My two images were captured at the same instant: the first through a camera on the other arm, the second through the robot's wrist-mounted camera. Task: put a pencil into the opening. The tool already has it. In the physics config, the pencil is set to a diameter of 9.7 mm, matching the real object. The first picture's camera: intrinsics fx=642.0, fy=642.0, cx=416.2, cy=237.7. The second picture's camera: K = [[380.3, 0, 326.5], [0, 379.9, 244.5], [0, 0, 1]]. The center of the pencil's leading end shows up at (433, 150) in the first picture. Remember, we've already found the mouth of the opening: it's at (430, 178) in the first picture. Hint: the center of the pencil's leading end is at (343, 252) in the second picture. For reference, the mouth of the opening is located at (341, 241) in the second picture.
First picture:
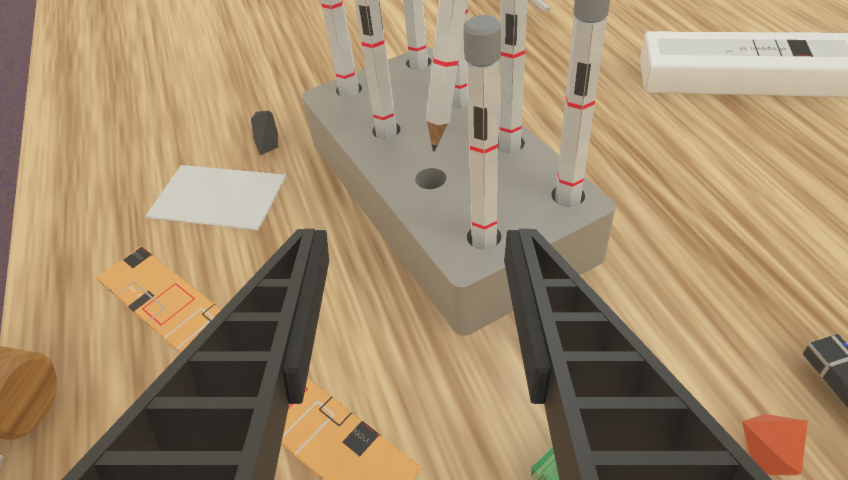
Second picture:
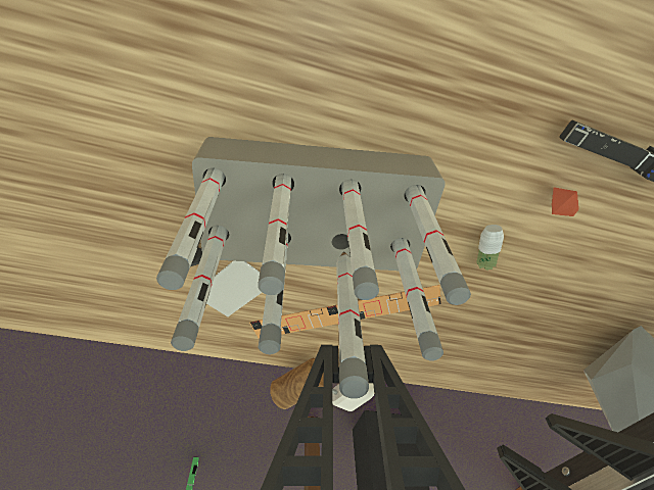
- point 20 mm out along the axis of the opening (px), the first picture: (427, 137)
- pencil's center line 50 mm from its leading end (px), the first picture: (450, 15)
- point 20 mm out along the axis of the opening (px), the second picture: (343, 262)
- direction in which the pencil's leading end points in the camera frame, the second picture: [0.01, -0.40, 0.92]
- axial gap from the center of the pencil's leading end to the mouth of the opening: 13 mm
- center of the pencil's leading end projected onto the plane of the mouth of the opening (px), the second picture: (342, 239)
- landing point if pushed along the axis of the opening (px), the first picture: (435, 176)
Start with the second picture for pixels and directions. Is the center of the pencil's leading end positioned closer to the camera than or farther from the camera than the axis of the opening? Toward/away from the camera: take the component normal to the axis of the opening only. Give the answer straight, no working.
closer
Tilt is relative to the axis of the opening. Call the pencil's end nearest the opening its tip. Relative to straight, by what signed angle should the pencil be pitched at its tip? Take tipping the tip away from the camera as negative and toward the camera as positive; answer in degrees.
+14°
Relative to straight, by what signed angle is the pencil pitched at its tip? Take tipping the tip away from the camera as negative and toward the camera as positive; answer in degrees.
-14°
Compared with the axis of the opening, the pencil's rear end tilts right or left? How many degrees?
left, 1°
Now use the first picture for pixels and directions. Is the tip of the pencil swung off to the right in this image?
No.
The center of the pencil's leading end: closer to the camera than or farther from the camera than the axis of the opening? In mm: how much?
farther, 1 mm
